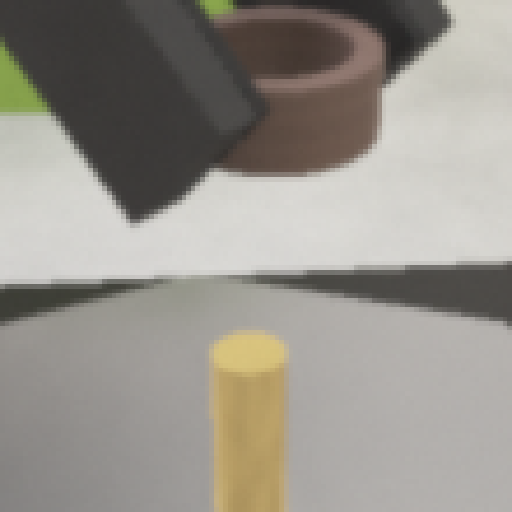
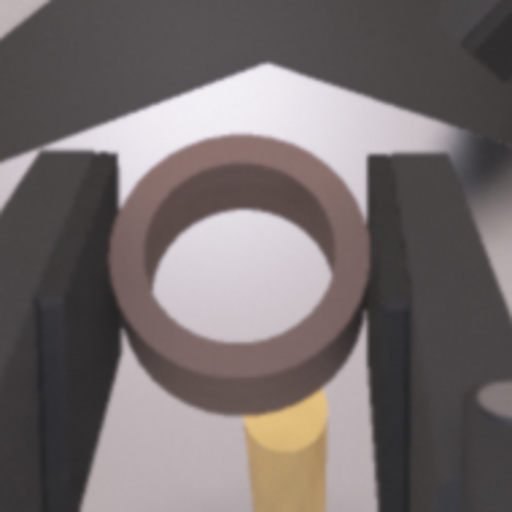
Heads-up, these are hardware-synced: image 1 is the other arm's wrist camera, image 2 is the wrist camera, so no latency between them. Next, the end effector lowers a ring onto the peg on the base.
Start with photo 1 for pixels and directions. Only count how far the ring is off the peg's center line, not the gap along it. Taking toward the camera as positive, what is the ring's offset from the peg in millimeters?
-2 mm
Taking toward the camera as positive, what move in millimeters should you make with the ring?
2 mm
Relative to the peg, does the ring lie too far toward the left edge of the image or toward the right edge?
It lies too far toward the right edge.
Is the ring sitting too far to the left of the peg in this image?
No
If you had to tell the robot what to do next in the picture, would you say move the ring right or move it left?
I'd say move it left.
